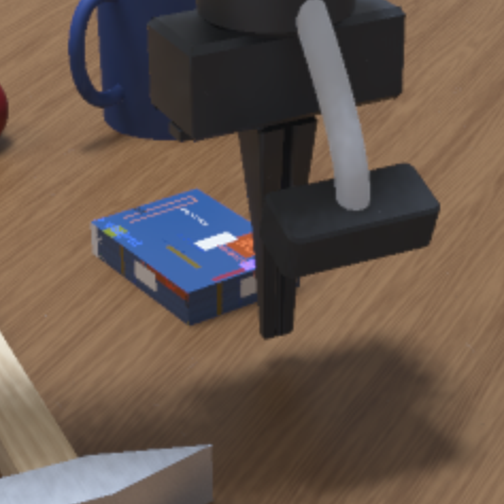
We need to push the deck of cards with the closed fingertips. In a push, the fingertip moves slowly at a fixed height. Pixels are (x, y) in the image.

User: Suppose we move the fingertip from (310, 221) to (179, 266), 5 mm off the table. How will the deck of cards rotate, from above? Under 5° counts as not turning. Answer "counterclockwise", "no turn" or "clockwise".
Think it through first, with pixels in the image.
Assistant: In the image, it goes mostly left.
The center of mass is at (193, 253). Projected to the push's height, it's at (193, 261).
The push's line passes through the center of mass.
Pushing left, through the center of mass, slides it with almost no turn.
Answer: no turn
